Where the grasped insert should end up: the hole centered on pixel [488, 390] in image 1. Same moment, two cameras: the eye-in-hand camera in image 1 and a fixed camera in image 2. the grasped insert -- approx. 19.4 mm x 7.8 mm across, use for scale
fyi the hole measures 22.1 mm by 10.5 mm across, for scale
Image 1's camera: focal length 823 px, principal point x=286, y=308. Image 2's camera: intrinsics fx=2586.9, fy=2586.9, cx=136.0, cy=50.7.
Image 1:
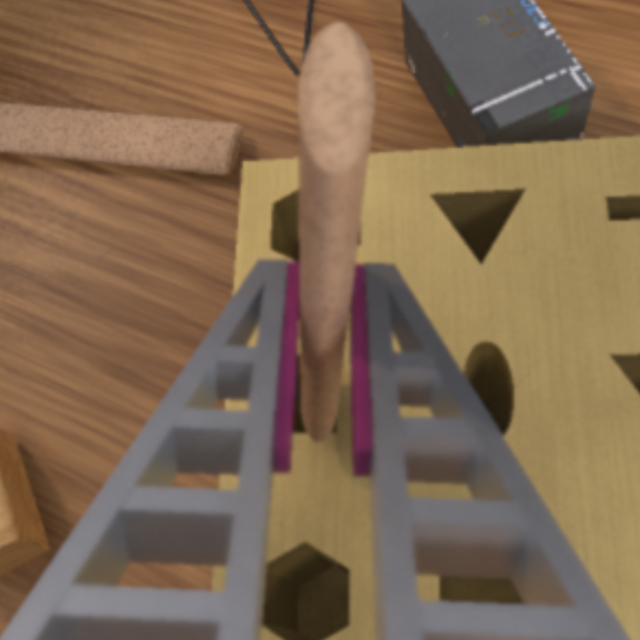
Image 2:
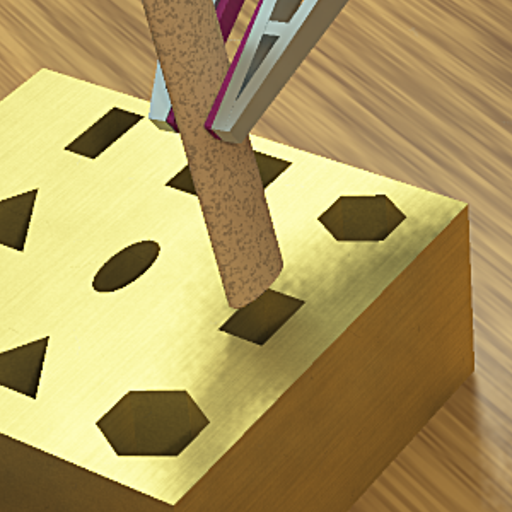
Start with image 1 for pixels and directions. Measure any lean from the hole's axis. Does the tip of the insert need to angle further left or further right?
Further right
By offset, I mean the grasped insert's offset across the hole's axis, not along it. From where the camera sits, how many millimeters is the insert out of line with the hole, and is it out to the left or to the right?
35.0 mm, to the left
